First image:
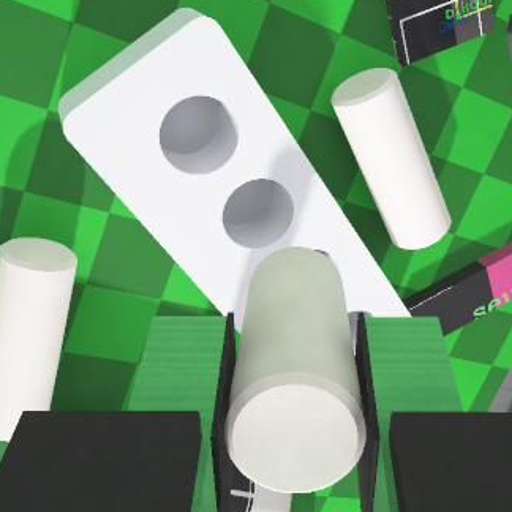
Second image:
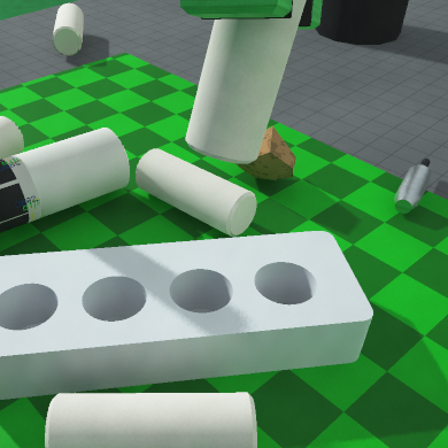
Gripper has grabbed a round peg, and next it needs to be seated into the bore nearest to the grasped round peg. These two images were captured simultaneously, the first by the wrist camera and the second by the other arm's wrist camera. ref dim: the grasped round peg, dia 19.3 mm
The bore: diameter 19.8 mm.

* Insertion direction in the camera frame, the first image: [-0.35, -0.40, 0.85]
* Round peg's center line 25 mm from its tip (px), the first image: (295, 344)
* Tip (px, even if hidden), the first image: (296, 289)
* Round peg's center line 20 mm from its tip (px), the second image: (242, 73)
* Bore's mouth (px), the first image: (258, 214)
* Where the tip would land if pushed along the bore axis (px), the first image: (236, 211)
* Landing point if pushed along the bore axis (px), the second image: (213, 279)
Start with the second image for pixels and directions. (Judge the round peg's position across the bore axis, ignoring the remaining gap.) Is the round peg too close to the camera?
No.
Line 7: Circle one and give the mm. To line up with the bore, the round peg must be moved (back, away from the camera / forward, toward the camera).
Forward, toward the camera, 4.9 mm
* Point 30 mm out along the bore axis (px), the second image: (203, 210)
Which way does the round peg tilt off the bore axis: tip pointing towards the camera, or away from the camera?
Towards
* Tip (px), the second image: (220, 152)
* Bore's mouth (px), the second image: (201, 289)
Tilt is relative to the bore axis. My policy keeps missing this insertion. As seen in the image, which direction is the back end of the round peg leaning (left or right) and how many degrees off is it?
Right, 13 degrees
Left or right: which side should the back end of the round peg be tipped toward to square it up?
Left
